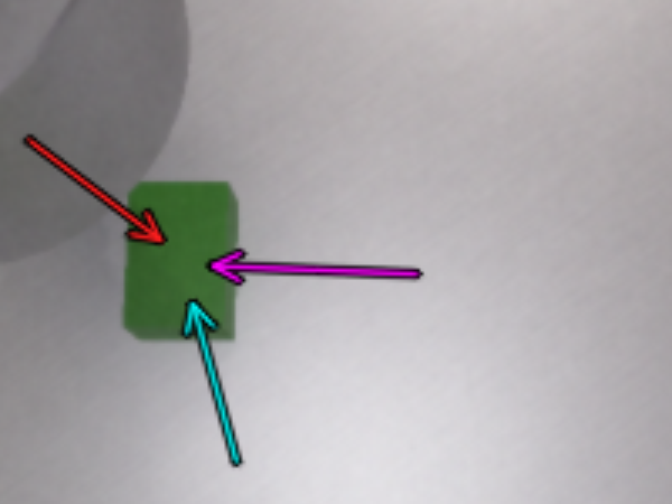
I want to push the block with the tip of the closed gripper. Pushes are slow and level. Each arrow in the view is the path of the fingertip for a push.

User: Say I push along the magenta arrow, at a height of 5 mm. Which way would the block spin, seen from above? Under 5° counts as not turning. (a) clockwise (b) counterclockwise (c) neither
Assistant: c
